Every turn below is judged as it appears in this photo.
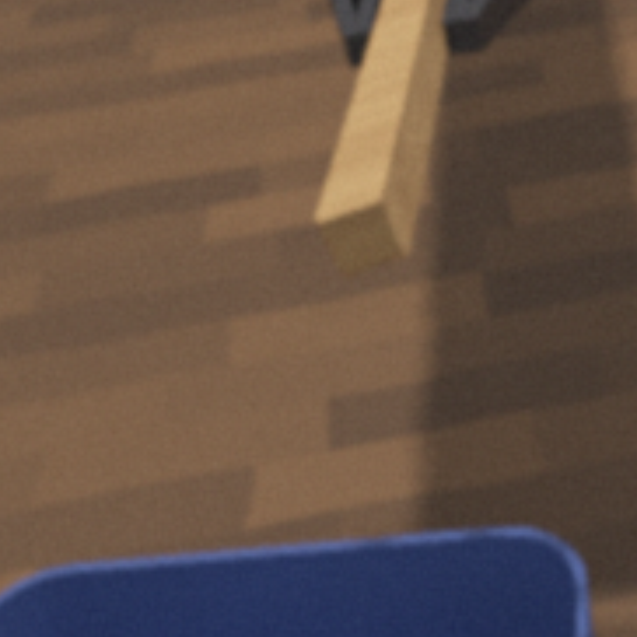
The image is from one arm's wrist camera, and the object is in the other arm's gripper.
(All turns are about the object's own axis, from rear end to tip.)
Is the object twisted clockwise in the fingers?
no
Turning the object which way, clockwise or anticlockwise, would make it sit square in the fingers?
clockwise
